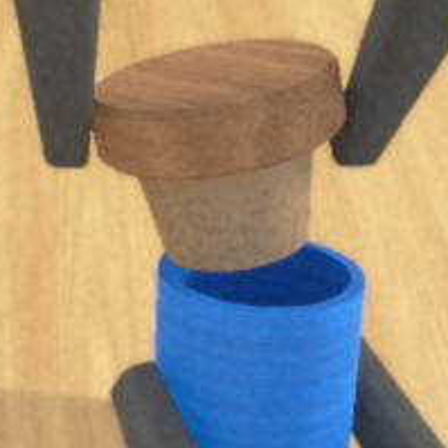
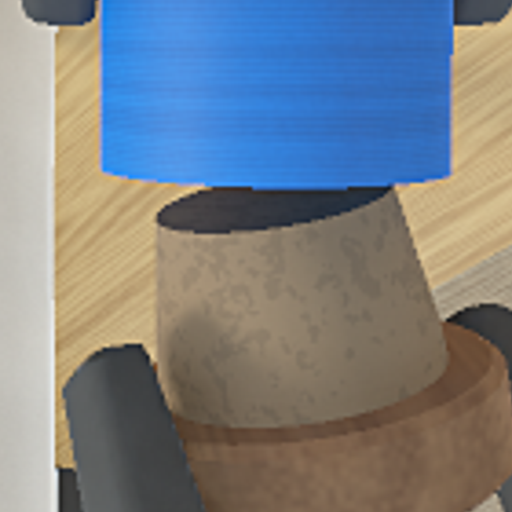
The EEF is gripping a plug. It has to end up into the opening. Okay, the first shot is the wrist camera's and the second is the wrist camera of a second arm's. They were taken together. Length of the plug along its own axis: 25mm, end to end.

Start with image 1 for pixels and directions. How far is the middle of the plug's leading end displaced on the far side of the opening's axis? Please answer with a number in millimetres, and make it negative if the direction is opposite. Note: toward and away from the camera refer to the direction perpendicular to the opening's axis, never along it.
3.2
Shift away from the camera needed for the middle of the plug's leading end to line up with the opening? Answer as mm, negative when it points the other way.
-3.2
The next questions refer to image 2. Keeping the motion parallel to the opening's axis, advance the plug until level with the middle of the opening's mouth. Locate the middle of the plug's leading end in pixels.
(273, 164)
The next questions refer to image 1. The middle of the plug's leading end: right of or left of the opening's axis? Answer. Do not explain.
Left
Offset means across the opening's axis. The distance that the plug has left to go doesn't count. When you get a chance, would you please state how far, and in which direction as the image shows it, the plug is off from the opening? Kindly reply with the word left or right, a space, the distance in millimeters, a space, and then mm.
left 3.6 mm
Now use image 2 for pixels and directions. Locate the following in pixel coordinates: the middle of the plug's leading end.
(272, 199)
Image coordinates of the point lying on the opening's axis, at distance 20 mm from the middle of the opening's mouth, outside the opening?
(273, 405)
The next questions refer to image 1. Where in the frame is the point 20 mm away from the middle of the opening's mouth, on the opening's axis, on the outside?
(269, 134)
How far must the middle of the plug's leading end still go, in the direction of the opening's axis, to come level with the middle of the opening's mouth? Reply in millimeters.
3.1 mm
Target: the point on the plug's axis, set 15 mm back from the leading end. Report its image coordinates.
(221, 142)
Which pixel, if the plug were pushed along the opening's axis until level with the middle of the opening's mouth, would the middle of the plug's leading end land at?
(235, 259)
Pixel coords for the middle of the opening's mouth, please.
(260, 269)
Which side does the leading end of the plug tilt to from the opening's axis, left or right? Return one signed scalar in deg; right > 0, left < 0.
11.2
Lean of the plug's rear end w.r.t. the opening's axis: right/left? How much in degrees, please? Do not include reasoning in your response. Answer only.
11.2° left
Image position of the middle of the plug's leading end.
(236, 239)
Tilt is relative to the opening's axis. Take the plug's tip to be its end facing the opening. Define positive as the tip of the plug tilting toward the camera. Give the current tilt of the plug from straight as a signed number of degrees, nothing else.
-2.8
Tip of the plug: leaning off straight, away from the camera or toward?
Away
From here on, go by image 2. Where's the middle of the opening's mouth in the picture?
(273, 169)
